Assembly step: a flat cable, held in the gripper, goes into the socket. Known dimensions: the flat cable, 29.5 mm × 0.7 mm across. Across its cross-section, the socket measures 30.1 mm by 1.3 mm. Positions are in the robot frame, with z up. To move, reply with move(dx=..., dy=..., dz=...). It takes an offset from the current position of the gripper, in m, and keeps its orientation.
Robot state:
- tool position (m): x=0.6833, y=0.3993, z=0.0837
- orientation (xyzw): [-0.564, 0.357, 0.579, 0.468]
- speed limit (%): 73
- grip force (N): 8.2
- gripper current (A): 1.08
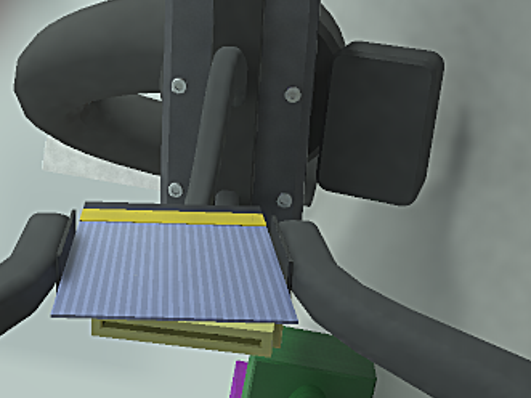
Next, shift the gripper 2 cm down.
move(dx=0.0000, dy=0.0000, dz=-0.0200)
